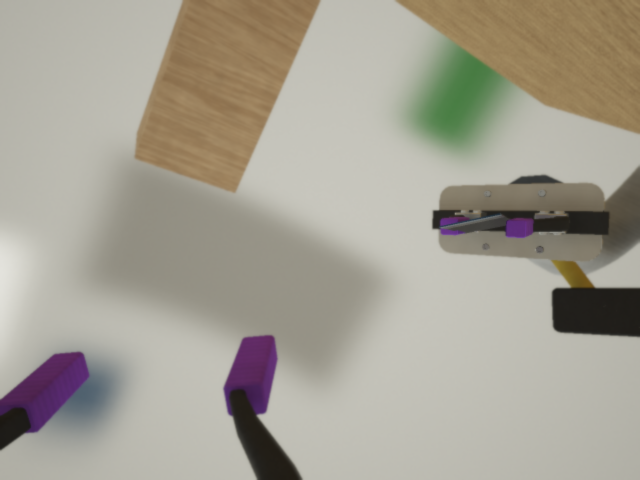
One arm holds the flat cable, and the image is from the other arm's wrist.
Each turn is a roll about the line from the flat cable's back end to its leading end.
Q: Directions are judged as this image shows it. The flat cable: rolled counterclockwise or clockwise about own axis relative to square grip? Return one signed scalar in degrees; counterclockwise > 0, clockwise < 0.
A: 14

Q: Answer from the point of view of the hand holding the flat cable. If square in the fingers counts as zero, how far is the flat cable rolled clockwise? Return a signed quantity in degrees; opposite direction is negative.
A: 14

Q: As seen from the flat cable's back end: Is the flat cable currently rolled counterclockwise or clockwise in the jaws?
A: clockwise

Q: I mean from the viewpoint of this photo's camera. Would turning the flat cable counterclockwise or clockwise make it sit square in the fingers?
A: clockwise
